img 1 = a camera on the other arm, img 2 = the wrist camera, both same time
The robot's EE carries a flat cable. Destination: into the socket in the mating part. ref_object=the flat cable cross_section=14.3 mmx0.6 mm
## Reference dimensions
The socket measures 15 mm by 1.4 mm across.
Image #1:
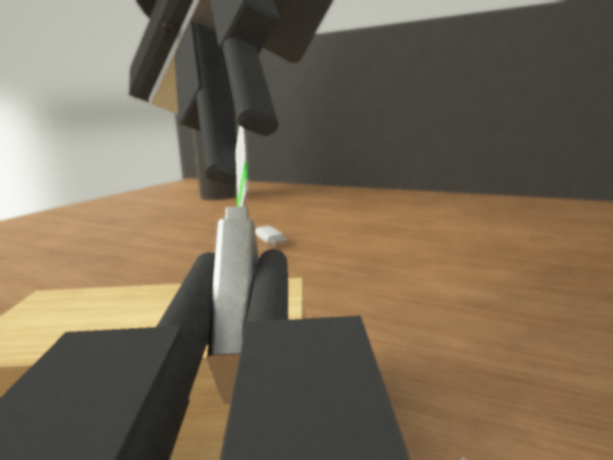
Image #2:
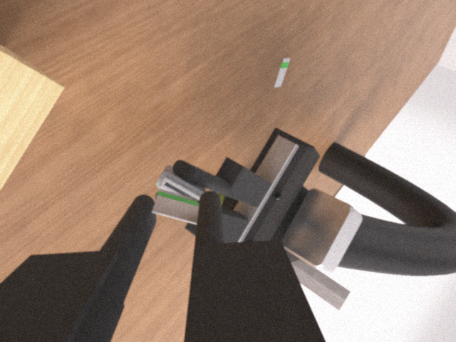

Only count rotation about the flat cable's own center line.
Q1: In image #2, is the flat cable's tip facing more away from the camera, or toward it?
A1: Away

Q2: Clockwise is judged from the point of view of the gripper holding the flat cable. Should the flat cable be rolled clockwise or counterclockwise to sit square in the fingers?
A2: Counterclockwise

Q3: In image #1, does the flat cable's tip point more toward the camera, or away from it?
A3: Toward

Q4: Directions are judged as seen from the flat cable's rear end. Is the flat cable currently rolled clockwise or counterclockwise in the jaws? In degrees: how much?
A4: 21° clockwise
